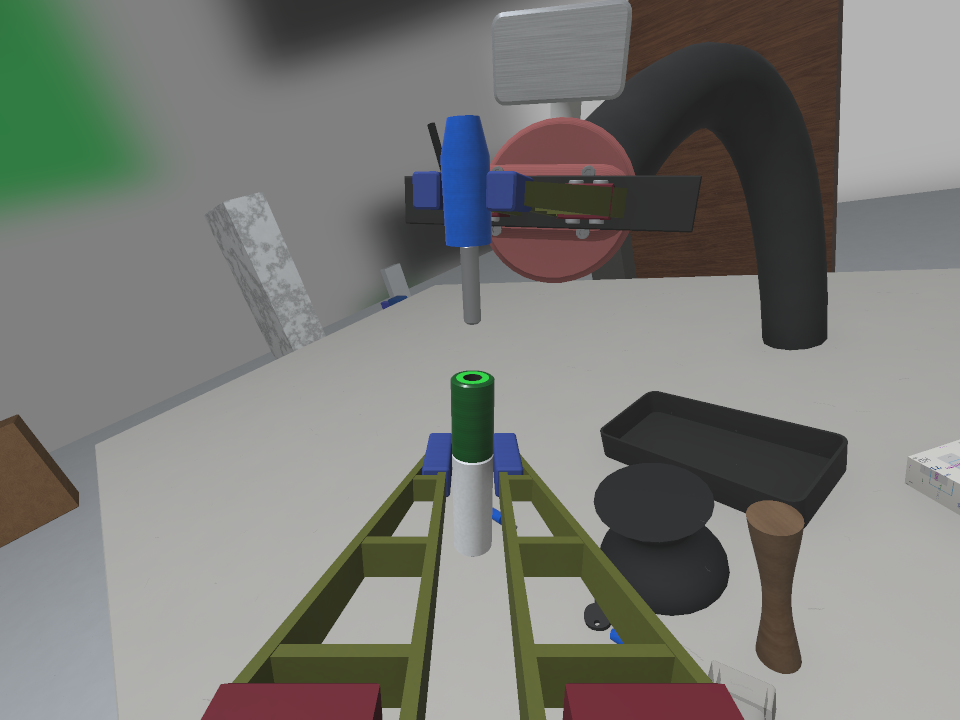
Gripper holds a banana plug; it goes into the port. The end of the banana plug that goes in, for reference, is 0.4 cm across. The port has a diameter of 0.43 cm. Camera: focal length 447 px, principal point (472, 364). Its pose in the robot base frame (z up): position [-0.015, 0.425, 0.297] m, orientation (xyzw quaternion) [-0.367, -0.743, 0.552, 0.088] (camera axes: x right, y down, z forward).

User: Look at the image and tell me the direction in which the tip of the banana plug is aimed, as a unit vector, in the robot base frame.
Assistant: [0.17, -0.16, -0.97]
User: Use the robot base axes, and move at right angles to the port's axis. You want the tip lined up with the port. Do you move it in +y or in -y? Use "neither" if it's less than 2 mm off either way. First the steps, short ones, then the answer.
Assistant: Move right ≈ 0.0 mm, along [-0.71, 0.64, -0.27]
Move away from the camera ≈ -7.5 mm, along [-0.66, -0.75, -0.04]
y: 0.0 × 0.64 + -7.5 × -0.75 = 5.6 mm
Final answer: +y
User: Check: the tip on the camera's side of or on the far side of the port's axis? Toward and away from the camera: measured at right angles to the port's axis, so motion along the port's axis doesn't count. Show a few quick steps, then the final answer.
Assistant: Tip at (472, 322), port at (472, 377)
Gap along the axis ≈ 10.6 mm
Pushed straight in, it lands at (472, 365)
Its miss has a component of 11.8 px away from the camera
Scale that way ≈ 1.56 px/mm
Offset = 11.8 / 1.56 = 7.6 mm
Final answer: far side
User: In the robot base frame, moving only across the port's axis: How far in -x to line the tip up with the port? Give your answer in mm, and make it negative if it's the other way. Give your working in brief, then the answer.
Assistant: Move right ≈ 0.0 mm, along [-0.71, 0.64, -0.27]
Move away from the camera ≈ -7.5 mm, along [-0.66, -0.75, -0.04]
x: 0.0 × -0.71 + -7.5 × -0.66 = 5.0 mm
Final answer: -5.0
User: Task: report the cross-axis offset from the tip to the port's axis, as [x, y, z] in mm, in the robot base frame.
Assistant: [5.0, 5.7, 0.3]
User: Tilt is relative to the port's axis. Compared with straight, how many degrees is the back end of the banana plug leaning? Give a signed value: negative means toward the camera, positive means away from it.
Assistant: -3°
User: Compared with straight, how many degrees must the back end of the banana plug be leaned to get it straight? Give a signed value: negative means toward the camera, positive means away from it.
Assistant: +3°
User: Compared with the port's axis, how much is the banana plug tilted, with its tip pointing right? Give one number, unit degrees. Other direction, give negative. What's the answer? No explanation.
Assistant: 3
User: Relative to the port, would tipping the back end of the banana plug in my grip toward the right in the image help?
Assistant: Yes
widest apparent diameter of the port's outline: 19 px
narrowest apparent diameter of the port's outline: 7 px
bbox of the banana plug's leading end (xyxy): [466, 321, 478, 324]
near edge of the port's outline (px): (472, 381)
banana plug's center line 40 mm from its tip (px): (463, 128)
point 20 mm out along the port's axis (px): (472, 288)
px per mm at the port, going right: 4.5
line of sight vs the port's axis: 68 degrees
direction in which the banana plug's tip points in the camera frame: [0.04, 0.92, 0.39]
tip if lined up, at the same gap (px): (472, 332)
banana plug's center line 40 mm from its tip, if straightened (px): (472, 129)
